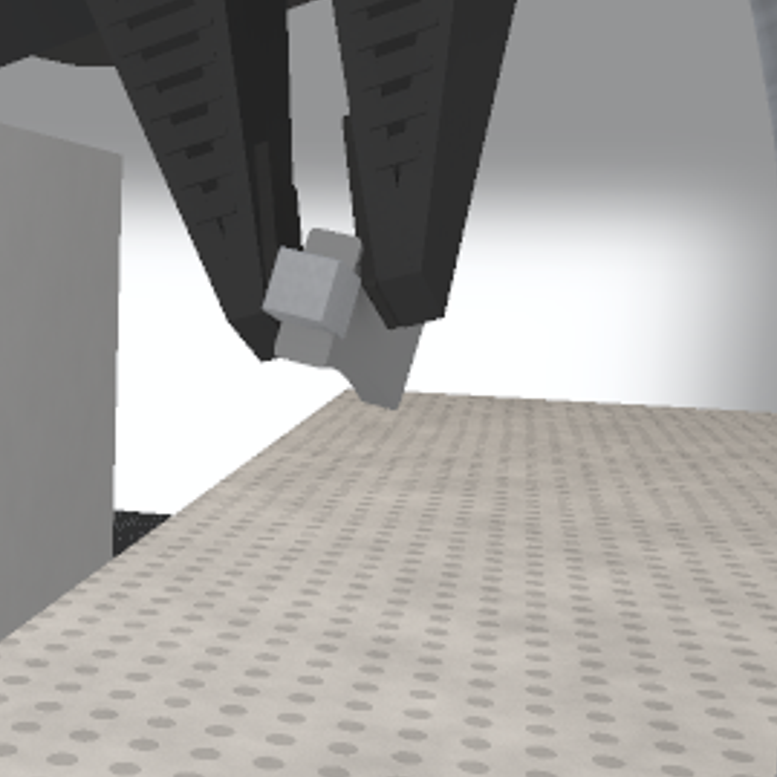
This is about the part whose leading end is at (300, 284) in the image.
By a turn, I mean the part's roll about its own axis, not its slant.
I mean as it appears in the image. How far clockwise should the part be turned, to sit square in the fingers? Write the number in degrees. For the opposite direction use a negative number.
-27.5

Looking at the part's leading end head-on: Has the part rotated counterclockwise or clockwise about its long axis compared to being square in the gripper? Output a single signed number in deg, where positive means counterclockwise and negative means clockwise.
-27.5

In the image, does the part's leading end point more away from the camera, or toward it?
Toward

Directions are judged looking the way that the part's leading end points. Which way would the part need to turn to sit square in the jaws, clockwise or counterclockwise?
Clockwise
